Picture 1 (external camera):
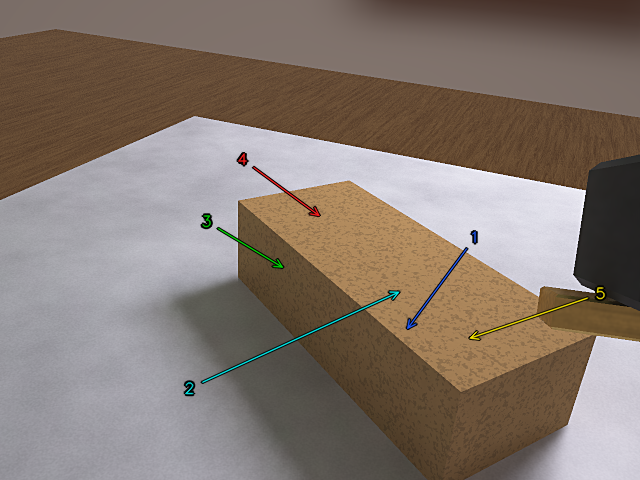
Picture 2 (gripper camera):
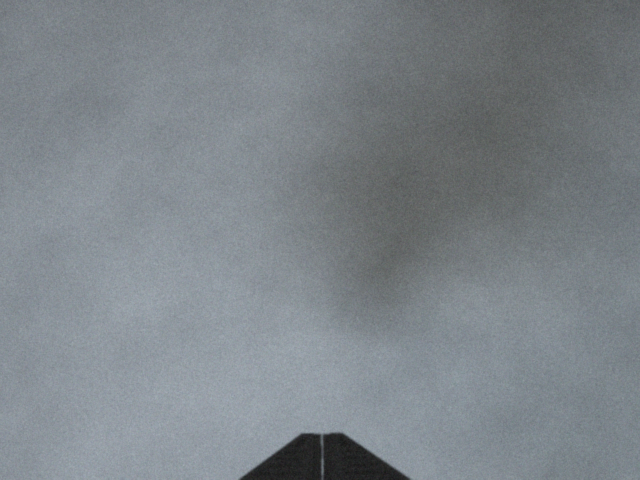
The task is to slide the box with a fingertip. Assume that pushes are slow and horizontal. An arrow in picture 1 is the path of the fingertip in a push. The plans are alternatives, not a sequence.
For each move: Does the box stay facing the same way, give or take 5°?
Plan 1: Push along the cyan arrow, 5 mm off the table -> No.
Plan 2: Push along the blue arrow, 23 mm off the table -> No.
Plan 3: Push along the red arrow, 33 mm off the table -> Yes.
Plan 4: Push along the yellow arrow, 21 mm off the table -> No.
